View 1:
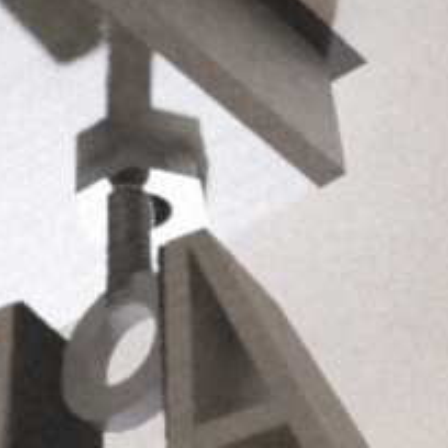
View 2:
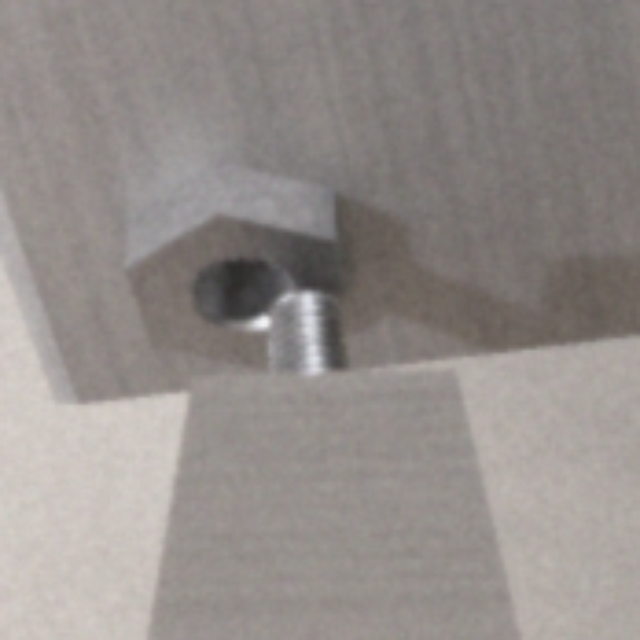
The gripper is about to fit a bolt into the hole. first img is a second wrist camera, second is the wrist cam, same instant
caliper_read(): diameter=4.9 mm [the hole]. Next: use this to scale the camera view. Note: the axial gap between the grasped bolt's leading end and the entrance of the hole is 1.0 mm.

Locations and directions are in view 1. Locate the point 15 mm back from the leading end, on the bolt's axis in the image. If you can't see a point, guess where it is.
[130, 347]
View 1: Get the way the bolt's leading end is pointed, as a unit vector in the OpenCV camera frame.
[0.01, -0.60, 0.80]
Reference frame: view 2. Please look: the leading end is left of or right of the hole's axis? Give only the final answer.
right
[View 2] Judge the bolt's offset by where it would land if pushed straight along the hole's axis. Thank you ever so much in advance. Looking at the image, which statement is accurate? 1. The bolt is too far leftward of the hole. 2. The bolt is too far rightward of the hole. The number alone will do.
2
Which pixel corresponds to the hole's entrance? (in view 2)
[242, 294]
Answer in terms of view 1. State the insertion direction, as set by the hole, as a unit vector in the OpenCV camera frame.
[0.00, -0.64, 0.77]
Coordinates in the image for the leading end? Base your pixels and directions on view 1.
[128, 198]
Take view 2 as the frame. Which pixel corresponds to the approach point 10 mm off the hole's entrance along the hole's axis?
[242, 459]
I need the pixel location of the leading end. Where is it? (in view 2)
[305, 314]
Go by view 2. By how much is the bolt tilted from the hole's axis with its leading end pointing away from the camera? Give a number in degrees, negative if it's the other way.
-1
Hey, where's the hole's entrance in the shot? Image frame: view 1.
[142, 211]
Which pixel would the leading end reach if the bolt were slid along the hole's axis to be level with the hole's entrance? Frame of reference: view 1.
[127, 189]
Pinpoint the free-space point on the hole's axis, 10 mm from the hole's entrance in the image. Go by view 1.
[146, 310]
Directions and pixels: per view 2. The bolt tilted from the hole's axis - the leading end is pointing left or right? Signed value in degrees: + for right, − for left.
-3
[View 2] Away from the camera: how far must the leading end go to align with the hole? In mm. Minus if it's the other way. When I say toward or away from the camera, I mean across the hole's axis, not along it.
-0.4
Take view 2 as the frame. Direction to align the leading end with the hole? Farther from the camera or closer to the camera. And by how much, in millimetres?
0.4 mm closer
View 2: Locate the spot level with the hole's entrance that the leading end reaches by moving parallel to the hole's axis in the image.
[305, 299]
